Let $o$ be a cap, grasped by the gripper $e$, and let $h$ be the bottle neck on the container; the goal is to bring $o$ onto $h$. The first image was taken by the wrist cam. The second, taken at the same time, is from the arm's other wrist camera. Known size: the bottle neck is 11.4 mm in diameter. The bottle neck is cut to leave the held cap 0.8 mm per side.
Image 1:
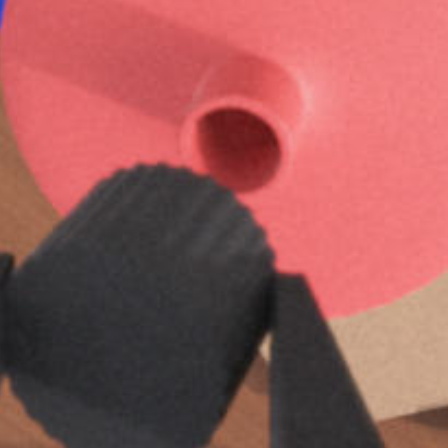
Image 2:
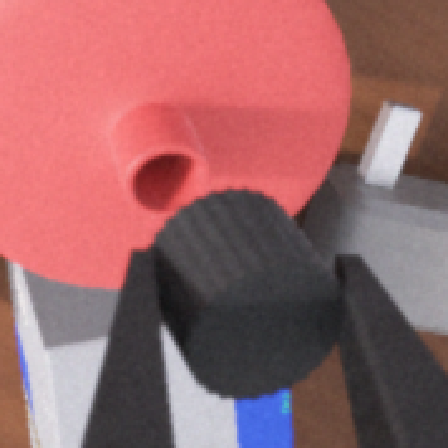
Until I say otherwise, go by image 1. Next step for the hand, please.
Tilt the cap's back end 9.1° right, pivoting on its leading end. Shift the cap 1.6 mm right and 2.5 mm toward the camera. Then guide it straight on.

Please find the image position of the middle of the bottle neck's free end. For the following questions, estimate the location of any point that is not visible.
[234, 150]

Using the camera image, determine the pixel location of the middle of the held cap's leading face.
[173, 265]

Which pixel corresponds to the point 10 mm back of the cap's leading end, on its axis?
[126, 332]

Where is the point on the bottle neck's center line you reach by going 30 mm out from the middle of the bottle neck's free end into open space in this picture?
[166, 343]

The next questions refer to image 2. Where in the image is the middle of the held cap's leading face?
[217, 254]

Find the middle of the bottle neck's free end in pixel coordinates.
[167, 182]

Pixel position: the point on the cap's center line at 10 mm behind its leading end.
[253, 311]

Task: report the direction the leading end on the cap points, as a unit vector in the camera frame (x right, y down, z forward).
[-0.28, -0.42, 0.87]

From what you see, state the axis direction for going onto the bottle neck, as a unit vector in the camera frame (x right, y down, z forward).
[-0.12, -0.42, 0.90]

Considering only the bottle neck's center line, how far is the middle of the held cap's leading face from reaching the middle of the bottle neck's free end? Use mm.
17.2 mm

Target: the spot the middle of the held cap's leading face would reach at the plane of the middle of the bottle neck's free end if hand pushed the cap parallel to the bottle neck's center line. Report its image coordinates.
[185, 168]

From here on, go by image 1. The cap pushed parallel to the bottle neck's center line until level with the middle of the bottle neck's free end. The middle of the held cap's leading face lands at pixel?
[211, 166]

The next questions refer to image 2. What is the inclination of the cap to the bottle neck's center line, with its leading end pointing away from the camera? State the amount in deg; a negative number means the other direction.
-3.8

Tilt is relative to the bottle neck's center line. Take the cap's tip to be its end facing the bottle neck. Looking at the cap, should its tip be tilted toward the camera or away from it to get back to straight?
away
